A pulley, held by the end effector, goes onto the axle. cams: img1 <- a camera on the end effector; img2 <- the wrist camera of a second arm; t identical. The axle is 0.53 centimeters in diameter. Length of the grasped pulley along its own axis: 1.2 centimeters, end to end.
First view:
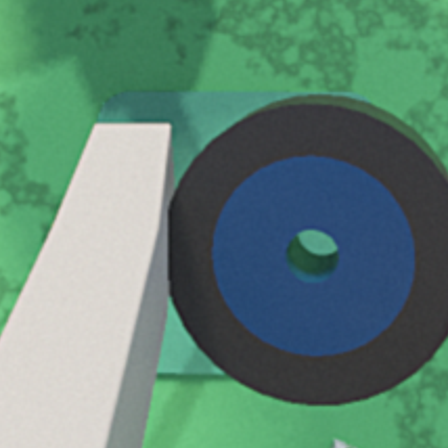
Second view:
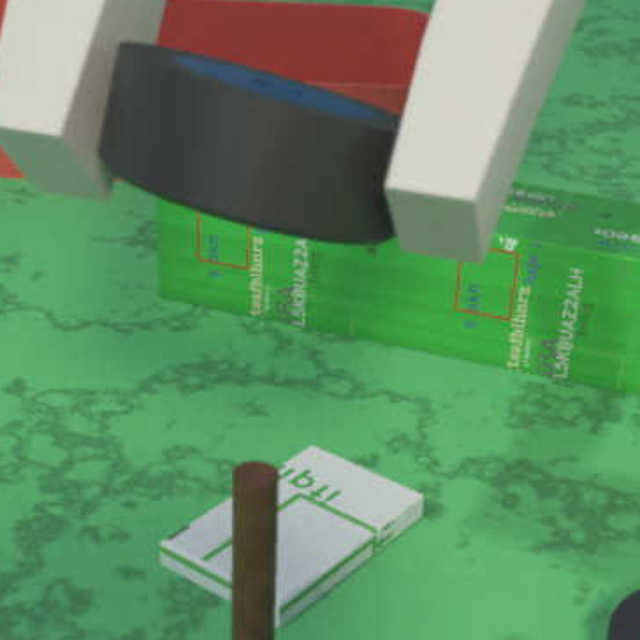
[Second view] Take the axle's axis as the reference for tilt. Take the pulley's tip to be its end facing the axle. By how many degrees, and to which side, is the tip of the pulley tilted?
13° to the left
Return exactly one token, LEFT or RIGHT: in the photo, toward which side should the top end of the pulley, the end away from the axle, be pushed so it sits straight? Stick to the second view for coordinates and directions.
LEFT
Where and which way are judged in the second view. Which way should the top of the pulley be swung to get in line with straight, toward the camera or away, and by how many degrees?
Toward the camera, 11°
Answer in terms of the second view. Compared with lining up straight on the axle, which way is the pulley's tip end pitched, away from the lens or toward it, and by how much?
Toward the lens, 11°
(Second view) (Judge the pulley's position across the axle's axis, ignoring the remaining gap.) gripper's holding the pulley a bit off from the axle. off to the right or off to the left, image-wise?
to the left
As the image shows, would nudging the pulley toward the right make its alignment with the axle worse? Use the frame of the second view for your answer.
No
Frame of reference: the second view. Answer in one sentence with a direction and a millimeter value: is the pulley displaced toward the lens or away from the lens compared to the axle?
It is displaced 7.0 mm away from the lens.
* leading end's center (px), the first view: (321, 230)
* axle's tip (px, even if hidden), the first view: (285, 191)
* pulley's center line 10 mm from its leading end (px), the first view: (313, 252)
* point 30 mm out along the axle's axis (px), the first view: (292, 177)
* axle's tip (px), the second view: (255, 473)
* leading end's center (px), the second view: (249, 197)
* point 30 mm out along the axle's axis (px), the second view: (259, 224)
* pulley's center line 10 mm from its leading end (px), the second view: (272, 103)
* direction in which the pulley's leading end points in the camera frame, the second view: [-0.27, 0.91, 0.33]
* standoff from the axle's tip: 30.1 mm
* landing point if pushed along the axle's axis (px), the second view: (247, 440)
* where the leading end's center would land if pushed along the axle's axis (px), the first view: (308, 234)
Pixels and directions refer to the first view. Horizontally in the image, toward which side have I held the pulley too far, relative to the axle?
The right.
